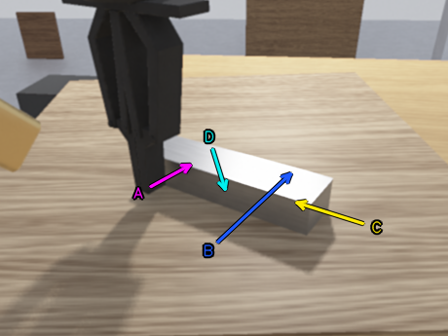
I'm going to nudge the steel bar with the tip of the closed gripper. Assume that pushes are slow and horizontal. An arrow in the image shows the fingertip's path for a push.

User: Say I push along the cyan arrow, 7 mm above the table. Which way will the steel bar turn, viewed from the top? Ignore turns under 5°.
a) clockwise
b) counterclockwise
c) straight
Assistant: b
